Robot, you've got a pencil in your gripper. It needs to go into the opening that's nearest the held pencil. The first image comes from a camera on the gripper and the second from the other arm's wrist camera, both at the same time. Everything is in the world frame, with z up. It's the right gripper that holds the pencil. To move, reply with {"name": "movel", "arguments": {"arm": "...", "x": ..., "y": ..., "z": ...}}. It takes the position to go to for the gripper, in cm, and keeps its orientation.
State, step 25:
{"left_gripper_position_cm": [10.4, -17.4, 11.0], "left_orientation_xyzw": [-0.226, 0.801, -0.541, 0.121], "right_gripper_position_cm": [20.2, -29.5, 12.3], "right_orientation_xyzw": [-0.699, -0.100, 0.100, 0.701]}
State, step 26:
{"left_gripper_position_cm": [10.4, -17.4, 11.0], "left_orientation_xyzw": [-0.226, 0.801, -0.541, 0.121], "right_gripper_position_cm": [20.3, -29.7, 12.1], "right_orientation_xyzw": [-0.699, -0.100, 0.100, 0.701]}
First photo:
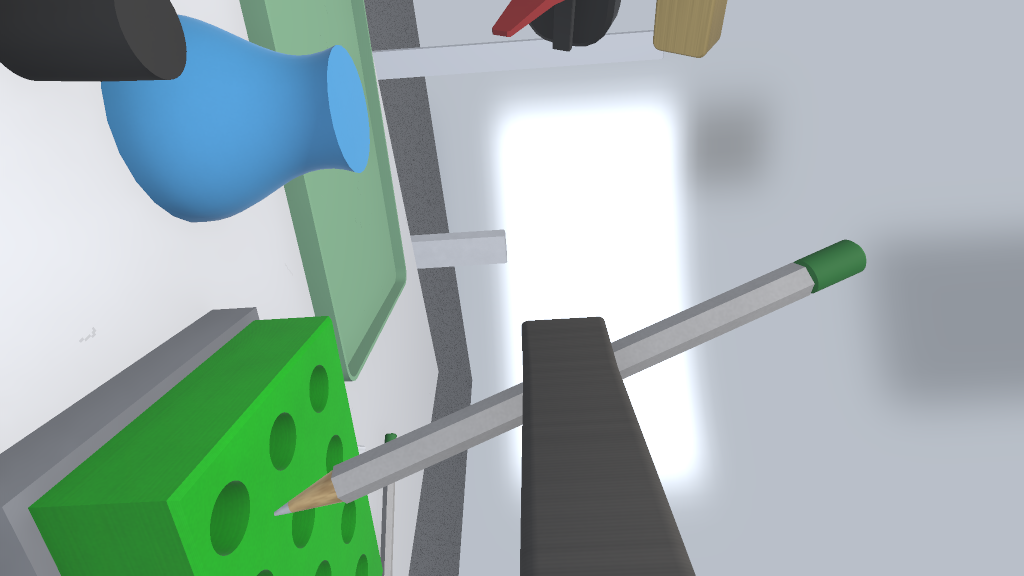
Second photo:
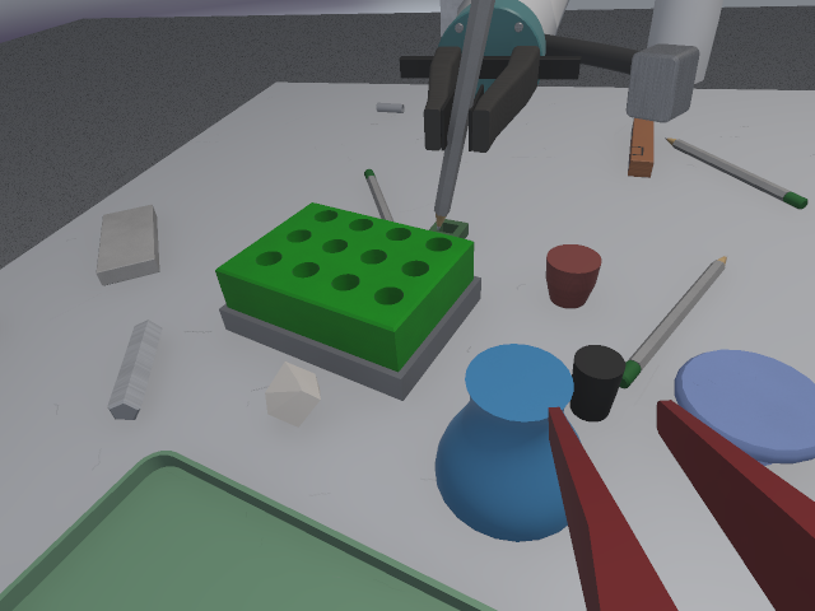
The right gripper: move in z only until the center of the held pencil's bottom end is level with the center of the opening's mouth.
{"name": "movel", "arguments": {"arm": "right", "x": 20.3, "y": -29.7, "z": 11.1}}
